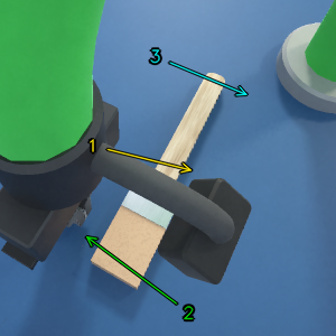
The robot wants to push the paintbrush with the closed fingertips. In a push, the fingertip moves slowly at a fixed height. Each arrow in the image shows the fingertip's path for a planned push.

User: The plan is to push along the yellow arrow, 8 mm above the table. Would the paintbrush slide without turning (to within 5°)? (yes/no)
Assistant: no

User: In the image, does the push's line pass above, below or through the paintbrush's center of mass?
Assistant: Above it

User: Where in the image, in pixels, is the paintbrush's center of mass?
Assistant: (163, 180)

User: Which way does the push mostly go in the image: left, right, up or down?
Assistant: right
